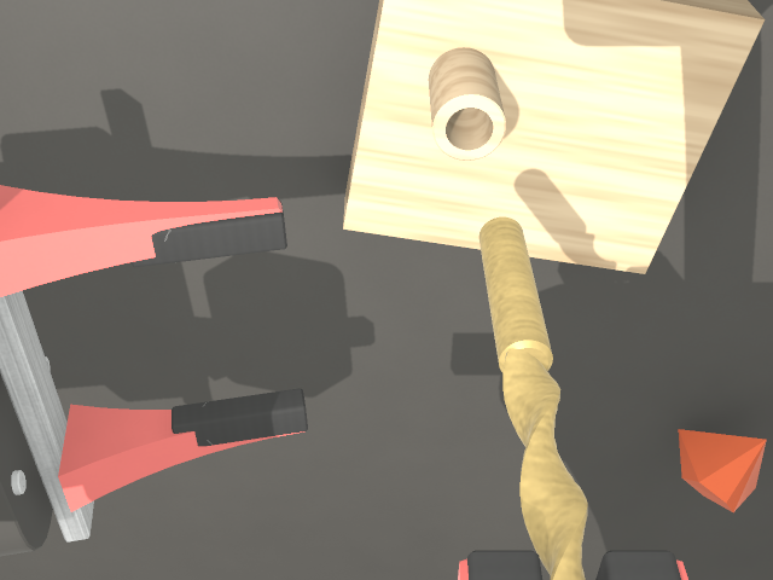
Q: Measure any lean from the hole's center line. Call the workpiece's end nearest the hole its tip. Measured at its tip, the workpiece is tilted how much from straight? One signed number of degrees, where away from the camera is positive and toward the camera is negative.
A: +3°

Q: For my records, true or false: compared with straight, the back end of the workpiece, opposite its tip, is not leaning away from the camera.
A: True

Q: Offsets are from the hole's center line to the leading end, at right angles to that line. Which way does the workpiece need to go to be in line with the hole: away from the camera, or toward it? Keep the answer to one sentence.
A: It needs to go toward the camera.

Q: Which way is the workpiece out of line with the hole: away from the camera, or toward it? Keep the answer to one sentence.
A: It is out of line away from the camera.

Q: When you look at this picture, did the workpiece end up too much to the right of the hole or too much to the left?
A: right

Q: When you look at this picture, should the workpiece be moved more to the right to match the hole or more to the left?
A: left
